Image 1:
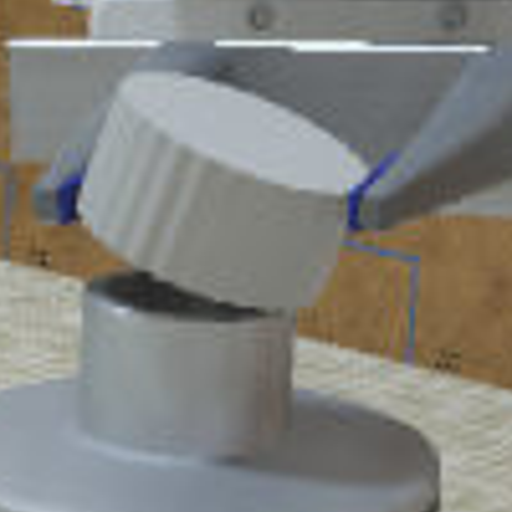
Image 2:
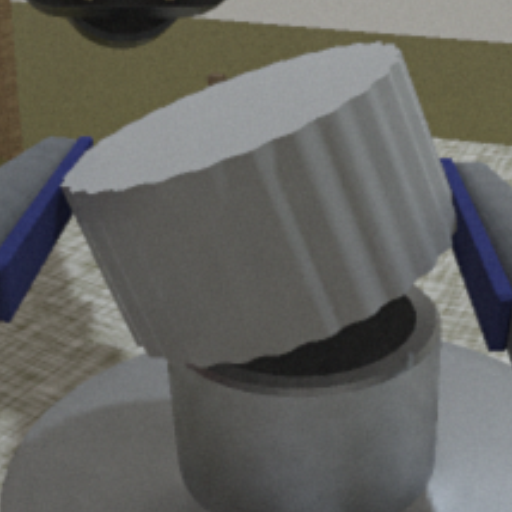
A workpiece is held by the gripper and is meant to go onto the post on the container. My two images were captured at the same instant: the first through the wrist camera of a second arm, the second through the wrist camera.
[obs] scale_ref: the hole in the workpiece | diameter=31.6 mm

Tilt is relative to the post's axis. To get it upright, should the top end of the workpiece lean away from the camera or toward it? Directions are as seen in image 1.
away
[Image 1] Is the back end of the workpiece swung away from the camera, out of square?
No
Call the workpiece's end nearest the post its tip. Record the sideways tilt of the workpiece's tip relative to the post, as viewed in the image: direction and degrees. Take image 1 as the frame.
Left, 18°
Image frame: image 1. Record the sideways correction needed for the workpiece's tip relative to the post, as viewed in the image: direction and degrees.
Right, 18°
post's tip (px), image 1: x=189, y=290
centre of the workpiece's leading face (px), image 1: x=199, y=246
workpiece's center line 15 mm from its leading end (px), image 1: x=238, y=149
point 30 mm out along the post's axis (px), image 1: x=199, y=74
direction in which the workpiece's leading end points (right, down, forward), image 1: [-0.36, 0.86, 0.35]
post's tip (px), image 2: x=302, y=314
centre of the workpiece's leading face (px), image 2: x=292, y=267
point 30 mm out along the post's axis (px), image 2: x=296, y=41
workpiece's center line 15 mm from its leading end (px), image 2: x=238, y=137
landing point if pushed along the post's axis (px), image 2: x=294, y=318
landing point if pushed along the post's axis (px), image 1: x=197, y=290
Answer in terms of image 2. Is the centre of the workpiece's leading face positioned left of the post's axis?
yes
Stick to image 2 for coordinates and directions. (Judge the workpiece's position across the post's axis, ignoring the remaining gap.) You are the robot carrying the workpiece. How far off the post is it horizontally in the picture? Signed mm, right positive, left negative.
-1 mm
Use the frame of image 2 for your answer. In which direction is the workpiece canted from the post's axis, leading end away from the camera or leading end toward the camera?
toward
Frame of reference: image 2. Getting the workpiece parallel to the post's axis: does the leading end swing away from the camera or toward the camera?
away
